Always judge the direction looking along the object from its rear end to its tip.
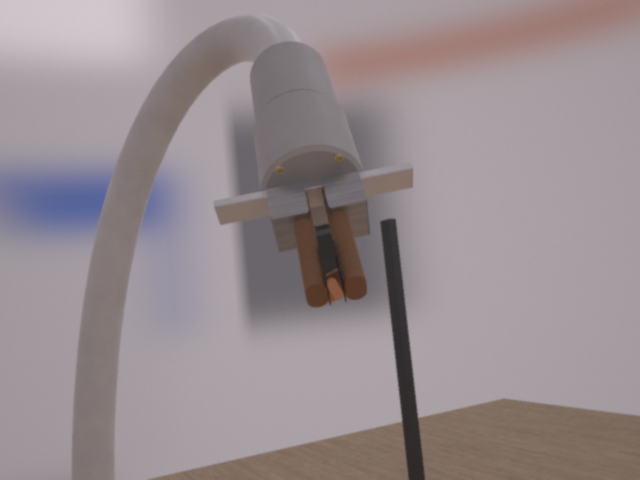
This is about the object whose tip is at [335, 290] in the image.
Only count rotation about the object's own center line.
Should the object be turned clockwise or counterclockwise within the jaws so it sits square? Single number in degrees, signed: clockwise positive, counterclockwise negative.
-18
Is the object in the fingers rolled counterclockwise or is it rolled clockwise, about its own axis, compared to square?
clockwise
